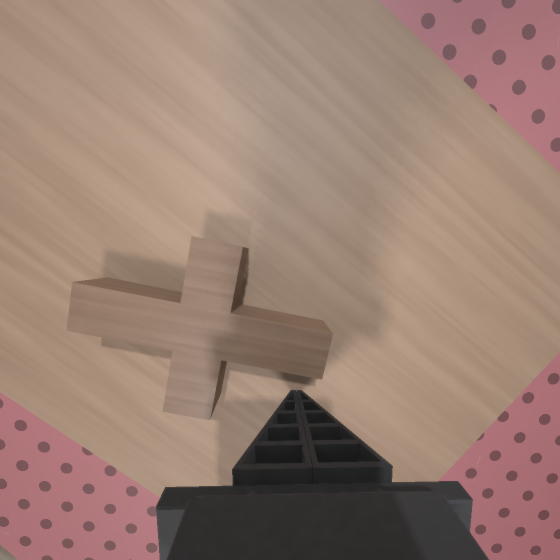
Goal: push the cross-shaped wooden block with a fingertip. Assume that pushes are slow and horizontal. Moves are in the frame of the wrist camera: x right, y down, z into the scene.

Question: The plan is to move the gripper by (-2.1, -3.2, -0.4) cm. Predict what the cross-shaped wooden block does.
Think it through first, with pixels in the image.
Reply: The push goes from (296, 397) to (257, 340).
In the image, it goes mostly up.
The center of mass is at (208, 325).
The push's line passes right of the center of mass.
Pushing up, right of the center of mass, turns it counterclockwise.
Answer: It slides, and turns counterclockwise by about 15° (seen from above).
